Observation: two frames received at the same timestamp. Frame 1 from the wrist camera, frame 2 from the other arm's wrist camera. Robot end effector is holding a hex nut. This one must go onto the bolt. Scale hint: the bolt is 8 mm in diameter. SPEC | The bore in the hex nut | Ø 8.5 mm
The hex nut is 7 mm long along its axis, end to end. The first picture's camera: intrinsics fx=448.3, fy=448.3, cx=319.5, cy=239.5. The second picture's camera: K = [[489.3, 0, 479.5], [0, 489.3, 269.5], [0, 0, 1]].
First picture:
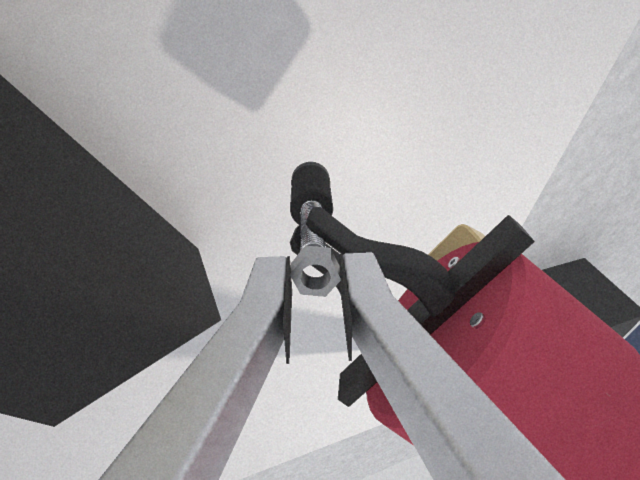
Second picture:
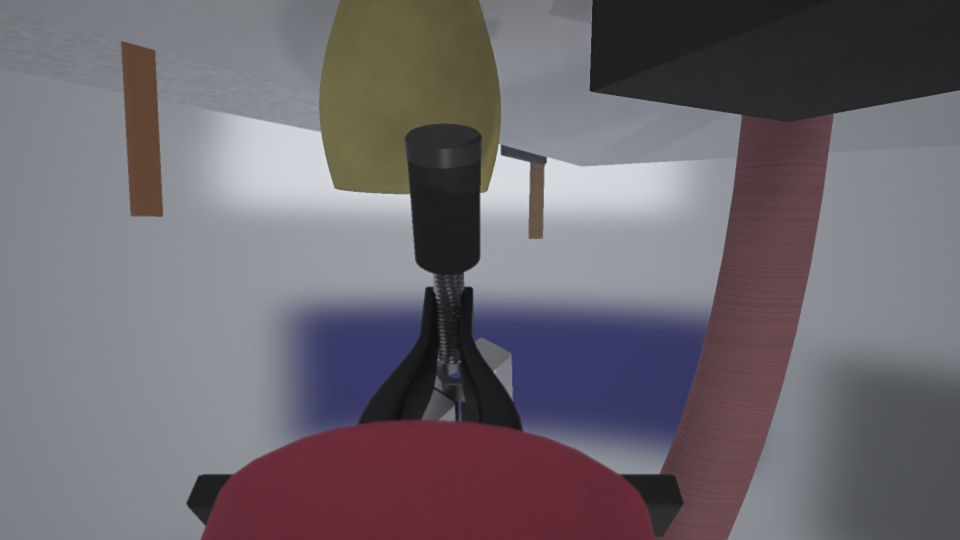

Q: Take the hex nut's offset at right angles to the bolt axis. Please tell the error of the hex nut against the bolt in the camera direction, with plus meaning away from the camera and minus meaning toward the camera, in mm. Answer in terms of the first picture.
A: +2.7 mm

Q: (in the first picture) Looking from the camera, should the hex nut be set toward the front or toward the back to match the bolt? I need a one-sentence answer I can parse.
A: It should be set toward the front.

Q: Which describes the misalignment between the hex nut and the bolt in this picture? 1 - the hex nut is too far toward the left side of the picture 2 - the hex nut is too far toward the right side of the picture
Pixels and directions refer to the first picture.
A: 2
